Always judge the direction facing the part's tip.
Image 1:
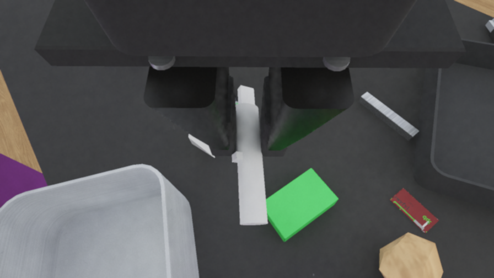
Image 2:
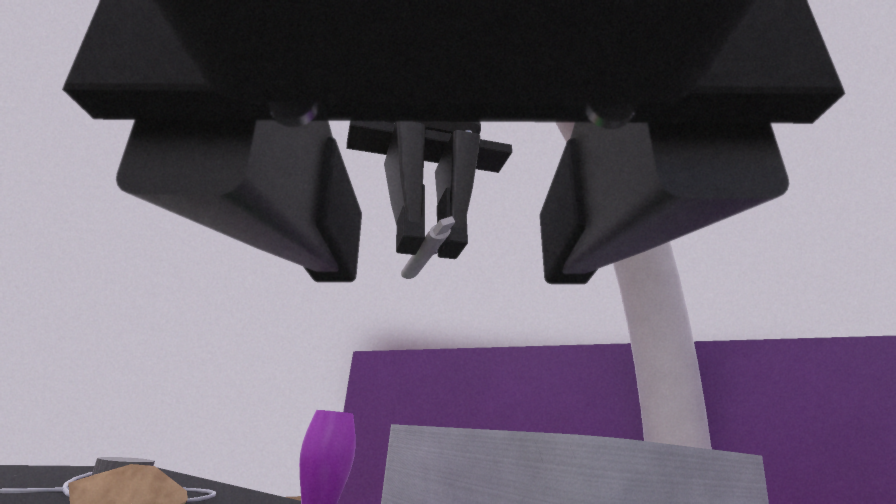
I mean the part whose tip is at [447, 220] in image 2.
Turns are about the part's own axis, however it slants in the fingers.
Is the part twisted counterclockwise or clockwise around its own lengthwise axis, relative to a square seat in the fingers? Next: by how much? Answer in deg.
Counterclockwise, 27°
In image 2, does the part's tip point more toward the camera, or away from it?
Toward
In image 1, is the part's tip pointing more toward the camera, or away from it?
Away
